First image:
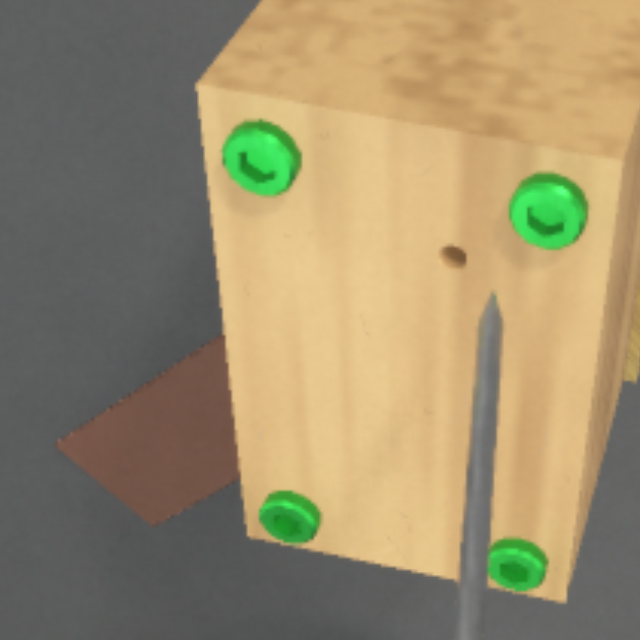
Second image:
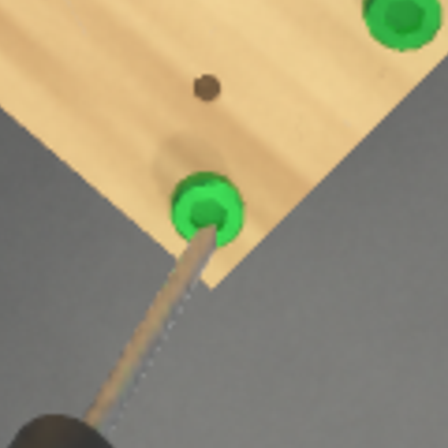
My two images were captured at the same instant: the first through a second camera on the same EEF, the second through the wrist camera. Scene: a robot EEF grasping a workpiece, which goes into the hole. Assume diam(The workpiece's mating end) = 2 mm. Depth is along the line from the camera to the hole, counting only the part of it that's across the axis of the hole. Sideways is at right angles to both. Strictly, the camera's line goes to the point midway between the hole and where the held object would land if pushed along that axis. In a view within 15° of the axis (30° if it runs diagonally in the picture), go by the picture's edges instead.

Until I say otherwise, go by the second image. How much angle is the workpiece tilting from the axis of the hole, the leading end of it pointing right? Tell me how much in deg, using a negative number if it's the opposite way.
17
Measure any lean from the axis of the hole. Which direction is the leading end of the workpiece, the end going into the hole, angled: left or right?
right
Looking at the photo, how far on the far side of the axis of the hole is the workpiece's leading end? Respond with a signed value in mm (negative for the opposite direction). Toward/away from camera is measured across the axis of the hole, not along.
8
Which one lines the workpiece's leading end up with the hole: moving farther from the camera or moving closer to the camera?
Closer
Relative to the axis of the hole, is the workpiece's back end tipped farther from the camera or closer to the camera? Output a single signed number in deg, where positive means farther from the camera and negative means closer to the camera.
-3
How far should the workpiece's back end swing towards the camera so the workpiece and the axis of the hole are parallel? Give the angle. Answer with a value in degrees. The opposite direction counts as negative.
-3
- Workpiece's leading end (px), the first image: x=493, y=292
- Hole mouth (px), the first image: x=453, y=258
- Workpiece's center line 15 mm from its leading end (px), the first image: x=481, y=452
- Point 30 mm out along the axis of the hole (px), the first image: x=348, y=497
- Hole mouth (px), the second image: x=206, y=88
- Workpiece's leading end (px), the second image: x=214, y=225
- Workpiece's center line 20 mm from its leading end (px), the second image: x=146, y=340
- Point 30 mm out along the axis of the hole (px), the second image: x=229, y=252
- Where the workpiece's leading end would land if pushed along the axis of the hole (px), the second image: x=207, y=172
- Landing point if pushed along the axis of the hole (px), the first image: x=521, y=221
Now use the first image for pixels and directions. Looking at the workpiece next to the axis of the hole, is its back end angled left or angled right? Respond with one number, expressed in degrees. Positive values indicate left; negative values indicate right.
-14
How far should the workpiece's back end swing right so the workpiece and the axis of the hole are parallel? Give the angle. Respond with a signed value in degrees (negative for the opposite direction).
-14
